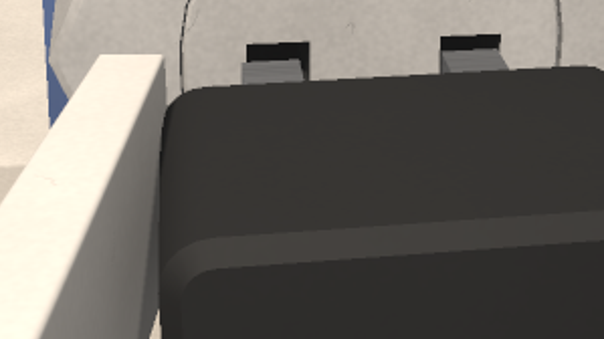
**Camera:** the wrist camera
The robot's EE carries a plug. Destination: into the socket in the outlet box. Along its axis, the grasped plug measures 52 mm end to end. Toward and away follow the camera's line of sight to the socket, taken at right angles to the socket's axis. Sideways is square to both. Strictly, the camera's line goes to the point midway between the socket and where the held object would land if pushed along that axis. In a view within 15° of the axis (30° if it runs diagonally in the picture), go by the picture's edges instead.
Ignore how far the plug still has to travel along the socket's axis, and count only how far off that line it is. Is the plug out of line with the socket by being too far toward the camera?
Yes
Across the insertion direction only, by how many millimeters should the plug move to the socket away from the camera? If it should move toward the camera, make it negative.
+0.8 mm
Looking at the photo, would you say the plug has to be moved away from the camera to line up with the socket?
Yes
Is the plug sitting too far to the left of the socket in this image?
Yes
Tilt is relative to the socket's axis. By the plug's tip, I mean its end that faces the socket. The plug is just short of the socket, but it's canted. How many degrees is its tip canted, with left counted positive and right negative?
-1.8°
